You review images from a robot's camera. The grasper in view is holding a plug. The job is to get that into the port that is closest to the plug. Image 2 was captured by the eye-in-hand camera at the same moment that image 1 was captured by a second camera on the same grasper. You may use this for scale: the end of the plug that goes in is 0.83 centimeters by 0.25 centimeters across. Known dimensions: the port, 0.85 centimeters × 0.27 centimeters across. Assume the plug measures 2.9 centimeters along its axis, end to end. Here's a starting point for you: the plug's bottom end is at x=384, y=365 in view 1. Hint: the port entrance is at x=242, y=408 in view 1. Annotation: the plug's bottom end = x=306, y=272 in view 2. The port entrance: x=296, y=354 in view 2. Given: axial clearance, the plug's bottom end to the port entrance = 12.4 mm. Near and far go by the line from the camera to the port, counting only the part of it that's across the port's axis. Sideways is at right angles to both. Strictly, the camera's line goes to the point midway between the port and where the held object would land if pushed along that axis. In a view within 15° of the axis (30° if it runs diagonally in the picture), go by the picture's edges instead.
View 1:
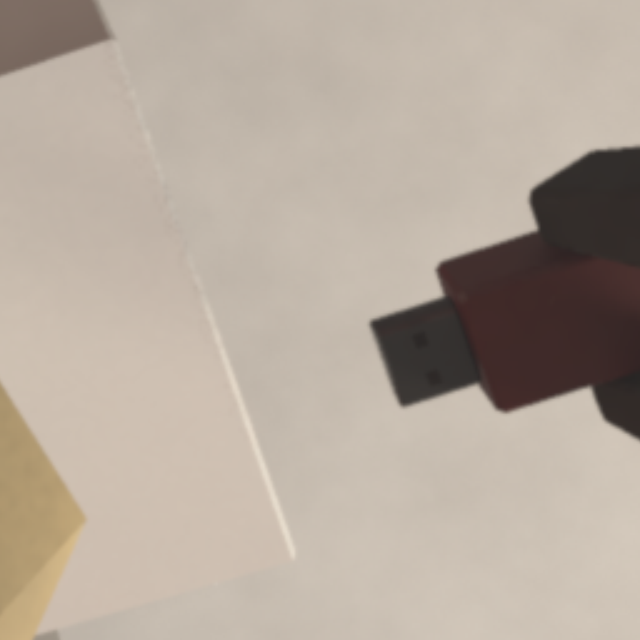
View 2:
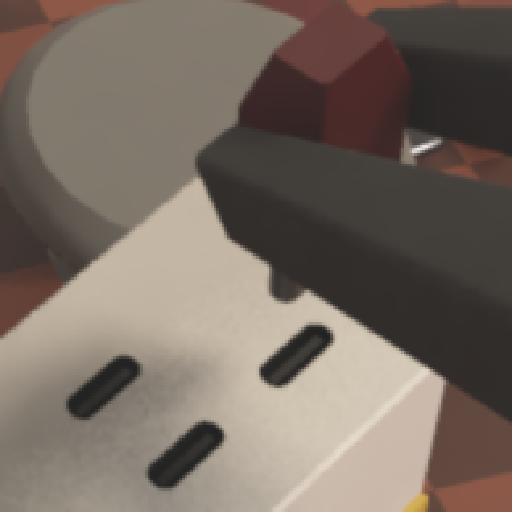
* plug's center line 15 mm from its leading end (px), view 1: x=559, y=308
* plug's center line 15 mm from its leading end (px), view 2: x=317, y=162
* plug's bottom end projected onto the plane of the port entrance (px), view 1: x=242, y=407
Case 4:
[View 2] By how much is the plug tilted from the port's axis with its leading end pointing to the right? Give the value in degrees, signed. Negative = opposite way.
1
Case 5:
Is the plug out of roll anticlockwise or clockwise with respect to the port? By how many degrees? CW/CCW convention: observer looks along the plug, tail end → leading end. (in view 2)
1° clockwise
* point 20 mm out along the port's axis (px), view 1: x=473, y=338
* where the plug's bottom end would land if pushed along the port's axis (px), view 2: x=296, y=354
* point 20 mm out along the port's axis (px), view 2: x=313, y=216
